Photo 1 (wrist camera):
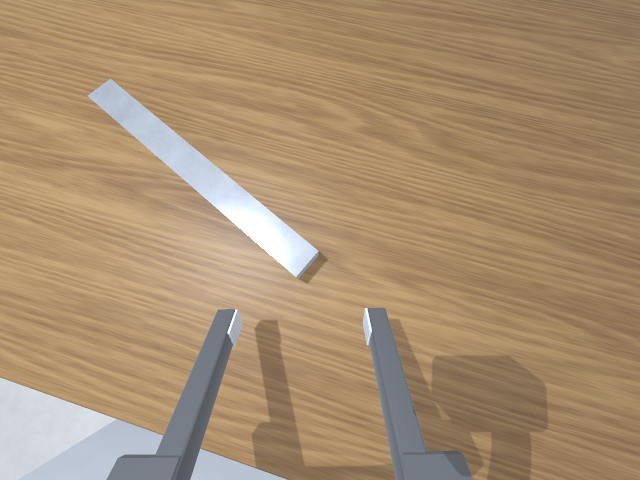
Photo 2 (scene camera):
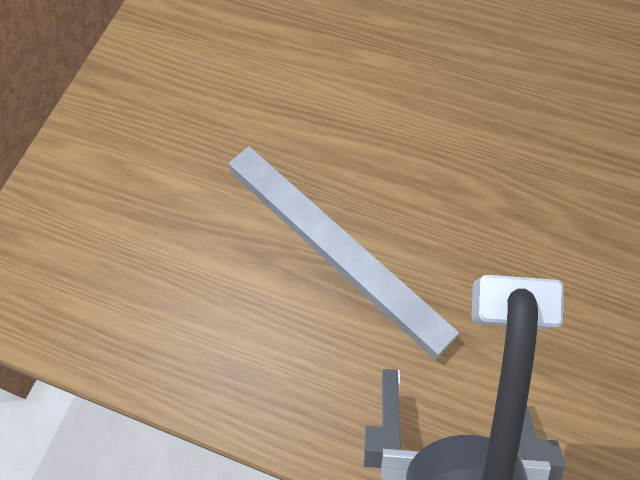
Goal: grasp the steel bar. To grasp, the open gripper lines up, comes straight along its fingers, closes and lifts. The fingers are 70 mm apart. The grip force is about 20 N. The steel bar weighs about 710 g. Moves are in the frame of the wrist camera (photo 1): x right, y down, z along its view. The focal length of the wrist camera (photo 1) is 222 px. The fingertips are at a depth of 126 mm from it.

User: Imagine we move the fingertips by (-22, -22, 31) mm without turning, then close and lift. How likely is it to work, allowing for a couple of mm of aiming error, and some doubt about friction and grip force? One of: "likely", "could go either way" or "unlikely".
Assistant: unlikely

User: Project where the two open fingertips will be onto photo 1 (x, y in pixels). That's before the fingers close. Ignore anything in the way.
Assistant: (225, 269) and (324, 268)

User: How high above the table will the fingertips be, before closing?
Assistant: 9 mm
